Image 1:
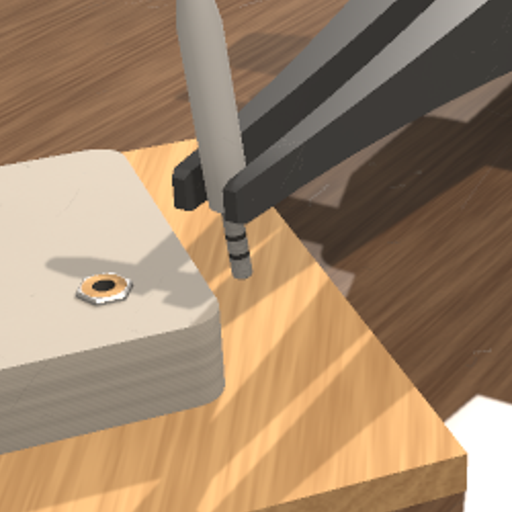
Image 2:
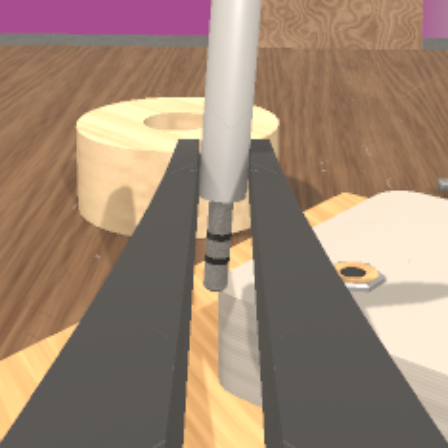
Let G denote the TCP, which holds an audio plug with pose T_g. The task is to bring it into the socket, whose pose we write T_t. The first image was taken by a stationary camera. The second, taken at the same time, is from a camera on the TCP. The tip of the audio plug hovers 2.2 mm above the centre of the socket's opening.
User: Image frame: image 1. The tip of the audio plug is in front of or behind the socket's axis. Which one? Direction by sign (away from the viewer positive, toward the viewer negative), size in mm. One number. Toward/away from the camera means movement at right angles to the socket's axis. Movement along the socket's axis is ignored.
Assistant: -4.7

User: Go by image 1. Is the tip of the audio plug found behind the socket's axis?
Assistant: no

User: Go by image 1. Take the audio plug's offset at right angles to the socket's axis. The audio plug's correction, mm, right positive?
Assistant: -23.4 mm

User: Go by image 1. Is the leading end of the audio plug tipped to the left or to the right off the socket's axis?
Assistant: right

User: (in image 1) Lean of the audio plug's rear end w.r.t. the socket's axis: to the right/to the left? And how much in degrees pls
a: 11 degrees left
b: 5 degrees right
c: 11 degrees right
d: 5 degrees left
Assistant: d
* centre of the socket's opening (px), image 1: (104, 285)
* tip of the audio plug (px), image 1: (242, 276)
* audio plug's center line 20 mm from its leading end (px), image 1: (224, 169)
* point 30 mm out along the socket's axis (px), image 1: (83, 122)
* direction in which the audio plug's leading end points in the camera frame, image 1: [0.12, 0.82, 0.56]
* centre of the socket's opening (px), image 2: (353, 272)
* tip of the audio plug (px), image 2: (214, 288)
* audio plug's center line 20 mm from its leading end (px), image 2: (224, 154)
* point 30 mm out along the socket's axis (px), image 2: (357, 86)
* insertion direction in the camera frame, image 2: [0.00, 0.98, 0.17]
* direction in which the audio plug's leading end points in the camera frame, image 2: [-0.07, 0.99, 0.12]
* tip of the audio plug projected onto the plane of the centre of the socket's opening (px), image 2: (214, 302)
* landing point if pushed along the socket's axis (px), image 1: (243, 287)
